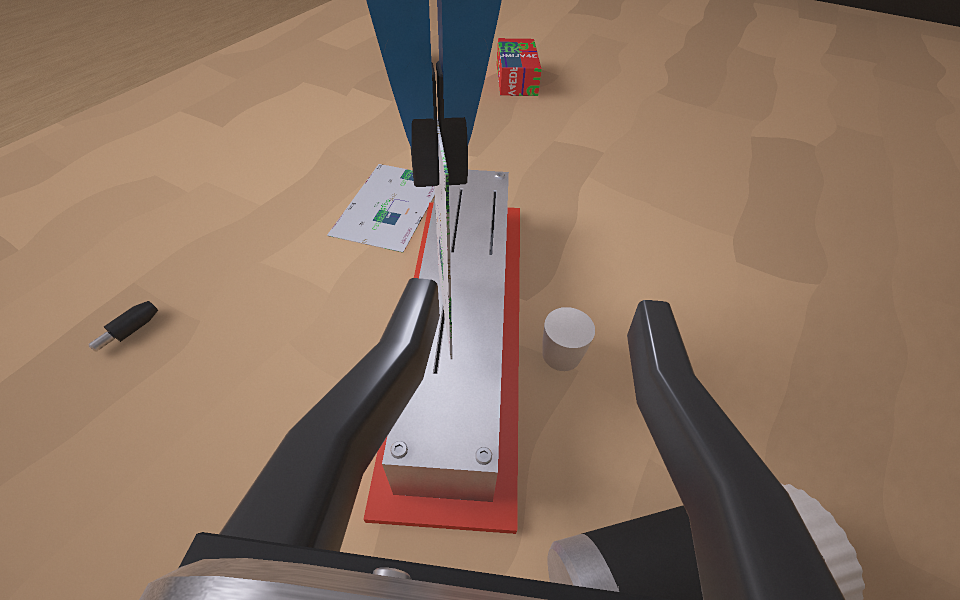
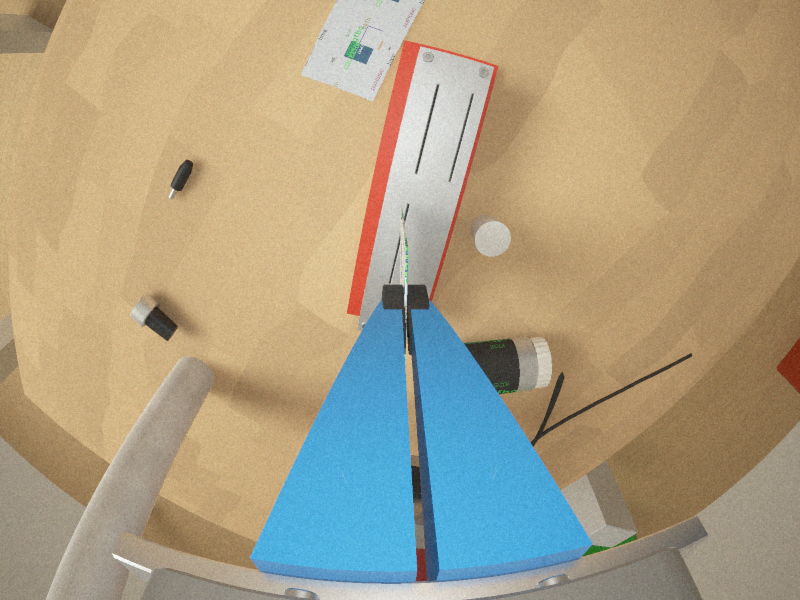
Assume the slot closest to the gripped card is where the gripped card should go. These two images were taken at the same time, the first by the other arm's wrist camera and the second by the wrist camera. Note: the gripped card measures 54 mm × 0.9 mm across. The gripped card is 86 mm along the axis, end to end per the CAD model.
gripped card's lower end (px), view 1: x=444, y=311
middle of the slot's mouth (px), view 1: x=442, y=321
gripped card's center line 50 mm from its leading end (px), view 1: x=441, y=220
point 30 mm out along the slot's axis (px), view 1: x=440, y=278
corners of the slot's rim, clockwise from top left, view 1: x=447, y=280, x=449, y=280, x=437, y=370, x=434, y=370
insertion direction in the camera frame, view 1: [-0.03, 0.64, 0.77]
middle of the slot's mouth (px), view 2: x=398, y=245
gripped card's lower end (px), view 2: x=400, y=250
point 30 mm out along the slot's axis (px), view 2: x=398, y=264
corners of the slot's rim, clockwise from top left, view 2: x=407, y=205, x=409, y=206, x=390, y=282, x=389, y=282
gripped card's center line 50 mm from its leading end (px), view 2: x=403, y=281
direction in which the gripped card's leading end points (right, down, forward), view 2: [-0.02, -0.42, 0.91]
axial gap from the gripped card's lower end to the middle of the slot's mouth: 8.2 mm
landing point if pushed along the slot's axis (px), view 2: x=400, y=246
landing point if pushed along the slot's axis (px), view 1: x=445, y=322
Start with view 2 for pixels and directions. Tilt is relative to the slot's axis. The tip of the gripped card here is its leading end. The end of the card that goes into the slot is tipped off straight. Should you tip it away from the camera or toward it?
toward
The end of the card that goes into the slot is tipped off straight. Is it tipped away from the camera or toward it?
away
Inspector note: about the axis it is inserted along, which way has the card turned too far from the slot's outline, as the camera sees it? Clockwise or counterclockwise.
counterclockwise
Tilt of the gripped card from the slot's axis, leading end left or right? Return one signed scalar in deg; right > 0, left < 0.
-1
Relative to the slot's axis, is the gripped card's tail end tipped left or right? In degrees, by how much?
right, 1 degree
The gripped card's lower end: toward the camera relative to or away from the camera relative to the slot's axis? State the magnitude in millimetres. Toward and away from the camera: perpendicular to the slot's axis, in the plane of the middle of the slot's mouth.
away, 0.3 mm
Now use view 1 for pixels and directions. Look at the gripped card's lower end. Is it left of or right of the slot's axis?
right
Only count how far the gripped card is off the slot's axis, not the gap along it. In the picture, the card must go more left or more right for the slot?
More left
